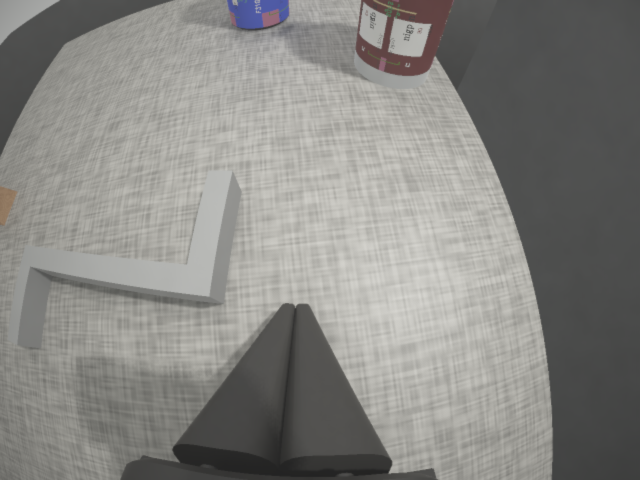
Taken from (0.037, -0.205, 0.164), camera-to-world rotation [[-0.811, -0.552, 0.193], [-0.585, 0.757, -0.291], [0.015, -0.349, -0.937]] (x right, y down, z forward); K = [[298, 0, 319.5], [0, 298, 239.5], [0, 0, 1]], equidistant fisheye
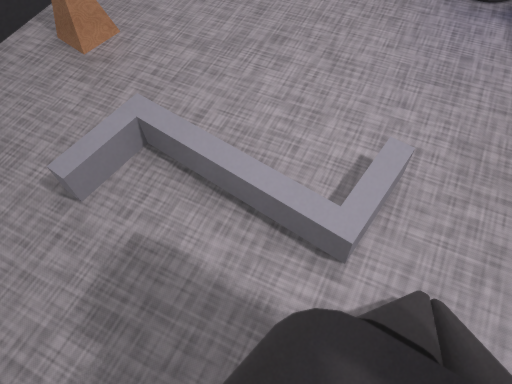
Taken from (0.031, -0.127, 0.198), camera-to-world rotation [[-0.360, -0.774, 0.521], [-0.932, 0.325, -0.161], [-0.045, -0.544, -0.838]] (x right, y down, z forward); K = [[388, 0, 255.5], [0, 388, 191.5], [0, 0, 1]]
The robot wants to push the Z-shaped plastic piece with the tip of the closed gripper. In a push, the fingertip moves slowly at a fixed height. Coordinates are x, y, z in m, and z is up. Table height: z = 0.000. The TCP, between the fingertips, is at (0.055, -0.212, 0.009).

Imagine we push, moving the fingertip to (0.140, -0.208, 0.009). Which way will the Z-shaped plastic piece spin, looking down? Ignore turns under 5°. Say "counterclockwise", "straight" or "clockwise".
counterclockwise
